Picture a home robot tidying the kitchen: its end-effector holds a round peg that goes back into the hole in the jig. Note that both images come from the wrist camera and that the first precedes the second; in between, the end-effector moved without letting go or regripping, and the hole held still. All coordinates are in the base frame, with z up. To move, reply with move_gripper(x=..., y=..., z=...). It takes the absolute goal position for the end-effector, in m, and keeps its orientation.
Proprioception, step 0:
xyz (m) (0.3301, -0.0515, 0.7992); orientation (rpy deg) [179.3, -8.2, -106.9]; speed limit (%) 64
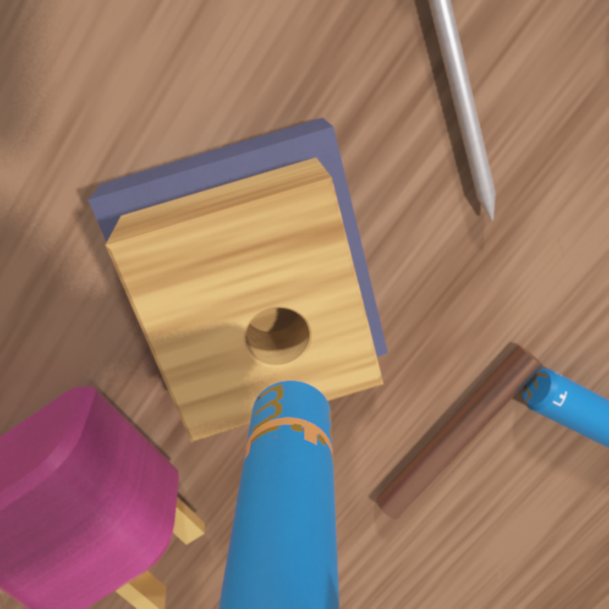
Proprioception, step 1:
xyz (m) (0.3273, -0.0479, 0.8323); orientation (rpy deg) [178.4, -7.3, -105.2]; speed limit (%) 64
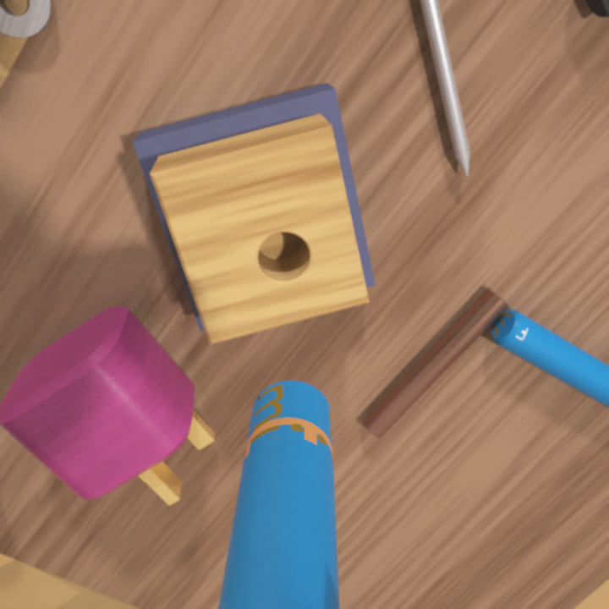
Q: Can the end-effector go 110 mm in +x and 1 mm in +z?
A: move_gripper(x=0.4373, y=-0.0479, z=0.8333)

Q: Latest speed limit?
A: 64%
